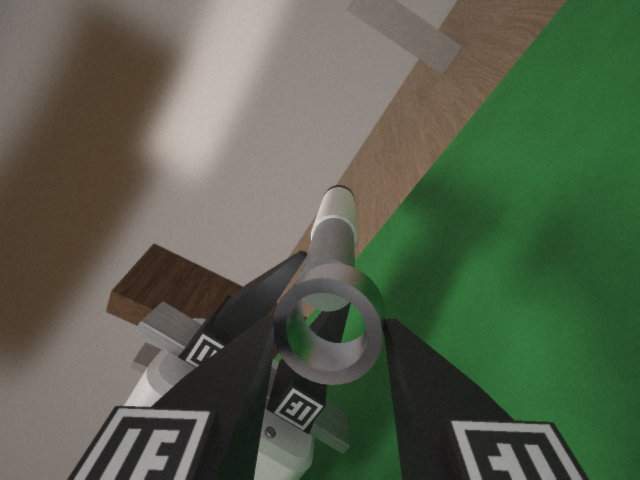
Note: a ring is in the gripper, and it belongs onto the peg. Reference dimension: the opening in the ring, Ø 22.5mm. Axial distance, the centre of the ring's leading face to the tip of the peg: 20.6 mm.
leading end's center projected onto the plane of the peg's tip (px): (338, 282)
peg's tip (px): (326, 285)

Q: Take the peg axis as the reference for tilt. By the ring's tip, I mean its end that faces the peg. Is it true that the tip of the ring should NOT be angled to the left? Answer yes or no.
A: no

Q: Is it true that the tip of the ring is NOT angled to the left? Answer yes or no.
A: yes
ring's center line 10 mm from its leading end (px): (330, 322)

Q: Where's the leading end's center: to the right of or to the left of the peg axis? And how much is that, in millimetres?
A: right, 4.2 mm

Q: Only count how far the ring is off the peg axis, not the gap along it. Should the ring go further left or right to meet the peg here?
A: left

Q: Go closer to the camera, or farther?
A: Farther.

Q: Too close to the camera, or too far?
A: Too close.
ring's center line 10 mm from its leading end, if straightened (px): (335, 326)

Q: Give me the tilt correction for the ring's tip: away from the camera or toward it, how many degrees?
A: Toward the camera, 7°

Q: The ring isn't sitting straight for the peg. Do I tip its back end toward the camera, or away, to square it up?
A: Away
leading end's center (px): (336, 309)
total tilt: 11°
